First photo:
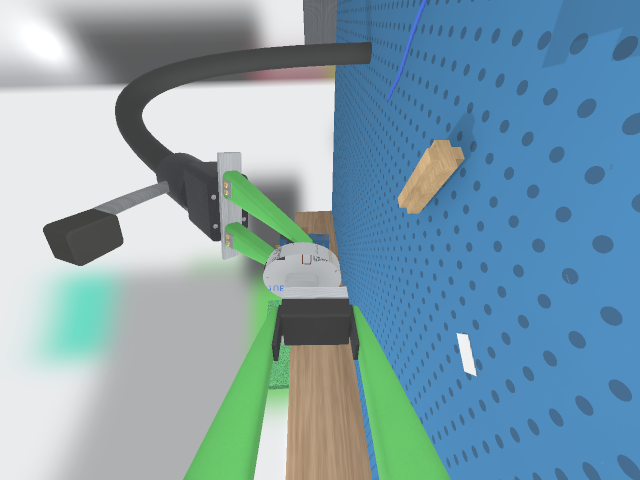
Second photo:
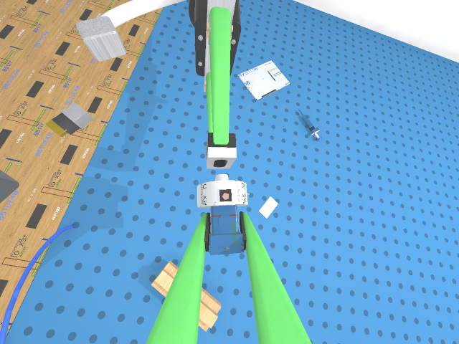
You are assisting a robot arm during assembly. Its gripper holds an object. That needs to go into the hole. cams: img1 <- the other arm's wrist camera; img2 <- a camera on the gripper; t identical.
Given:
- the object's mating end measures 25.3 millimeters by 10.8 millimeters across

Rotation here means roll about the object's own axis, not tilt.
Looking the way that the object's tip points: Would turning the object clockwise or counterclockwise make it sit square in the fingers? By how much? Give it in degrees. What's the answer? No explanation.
5.7° counterclockwise

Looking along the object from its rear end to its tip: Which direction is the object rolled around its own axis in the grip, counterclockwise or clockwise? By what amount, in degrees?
5.7° clockwise
